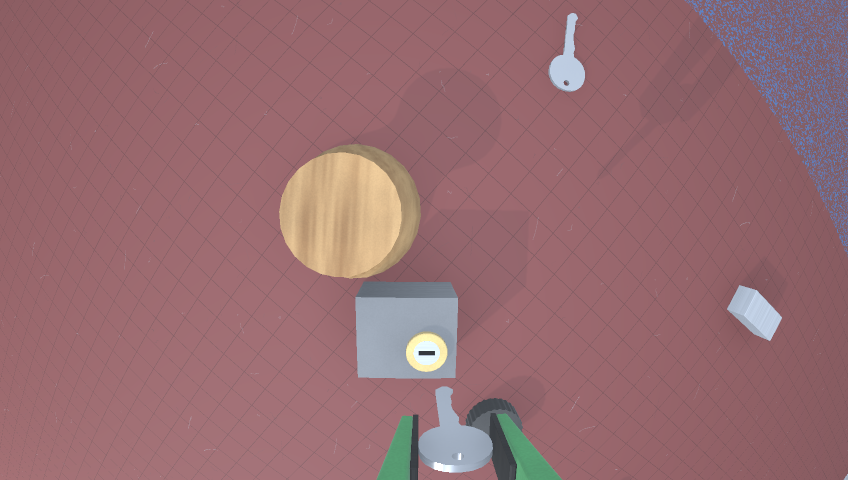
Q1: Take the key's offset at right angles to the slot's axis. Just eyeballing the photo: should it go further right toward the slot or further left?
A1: It should go further left.

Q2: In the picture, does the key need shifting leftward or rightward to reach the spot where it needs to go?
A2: It needs shifting leftward.

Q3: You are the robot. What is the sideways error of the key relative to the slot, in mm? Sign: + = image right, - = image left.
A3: +6 mm
